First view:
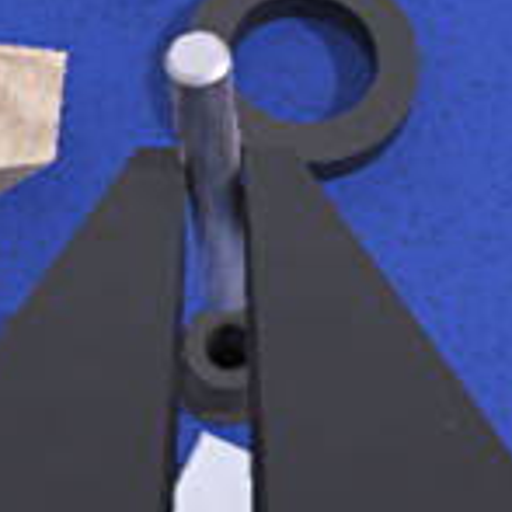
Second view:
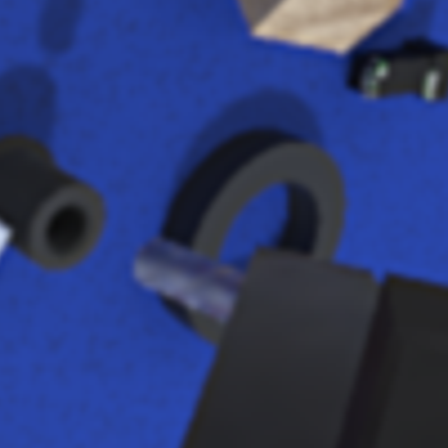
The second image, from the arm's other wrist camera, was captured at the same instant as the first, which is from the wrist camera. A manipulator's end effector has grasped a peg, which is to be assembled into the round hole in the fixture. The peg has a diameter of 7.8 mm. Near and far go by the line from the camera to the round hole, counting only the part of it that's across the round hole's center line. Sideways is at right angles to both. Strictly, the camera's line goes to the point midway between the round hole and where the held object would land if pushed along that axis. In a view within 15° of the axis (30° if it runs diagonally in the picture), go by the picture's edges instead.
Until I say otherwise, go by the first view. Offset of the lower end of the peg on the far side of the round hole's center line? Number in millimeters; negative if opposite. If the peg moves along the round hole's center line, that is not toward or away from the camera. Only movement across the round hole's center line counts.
5
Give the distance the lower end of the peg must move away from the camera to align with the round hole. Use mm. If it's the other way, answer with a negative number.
-5
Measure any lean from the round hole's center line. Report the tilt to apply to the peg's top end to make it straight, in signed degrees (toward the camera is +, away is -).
+6°
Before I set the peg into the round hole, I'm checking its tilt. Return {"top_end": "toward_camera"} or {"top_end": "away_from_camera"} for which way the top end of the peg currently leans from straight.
{"top_end": "away_from_camera"}
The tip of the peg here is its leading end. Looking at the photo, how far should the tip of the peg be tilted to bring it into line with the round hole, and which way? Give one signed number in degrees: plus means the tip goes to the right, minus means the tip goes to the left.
-4°
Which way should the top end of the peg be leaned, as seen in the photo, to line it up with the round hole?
Right
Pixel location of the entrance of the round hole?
x=229, y=345
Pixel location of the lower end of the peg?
x=229, y=292
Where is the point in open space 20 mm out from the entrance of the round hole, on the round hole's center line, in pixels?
x=230, y=307
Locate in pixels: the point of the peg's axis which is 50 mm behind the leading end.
x=206, y=124
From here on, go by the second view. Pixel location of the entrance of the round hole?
x=69, y=228
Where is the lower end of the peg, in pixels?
x=147, y=259
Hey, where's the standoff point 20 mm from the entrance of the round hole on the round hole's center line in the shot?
x=148, y=278
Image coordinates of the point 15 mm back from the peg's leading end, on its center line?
x=219, y=290
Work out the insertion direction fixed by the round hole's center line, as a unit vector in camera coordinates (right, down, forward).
[-0.70, -0.41, 0.58]
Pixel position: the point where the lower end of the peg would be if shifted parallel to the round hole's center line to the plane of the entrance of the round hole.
x=91, y=224
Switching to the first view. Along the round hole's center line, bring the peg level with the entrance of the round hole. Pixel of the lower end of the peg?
x=228, y=319
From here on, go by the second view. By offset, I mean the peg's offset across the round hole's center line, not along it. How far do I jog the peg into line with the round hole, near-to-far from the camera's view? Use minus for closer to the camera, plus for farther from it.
-4 mm
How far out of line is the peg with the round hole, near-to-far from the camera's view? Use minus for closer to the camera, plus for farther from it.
+4 mm
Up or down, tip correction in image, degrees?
Up 7°
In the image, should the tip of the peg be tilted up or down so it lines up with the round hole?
up
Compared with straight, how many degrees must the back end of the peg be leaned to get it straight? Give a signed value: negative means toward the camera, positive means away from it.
-3°
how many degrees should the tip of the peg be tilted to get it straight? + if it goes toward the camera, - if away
-3°
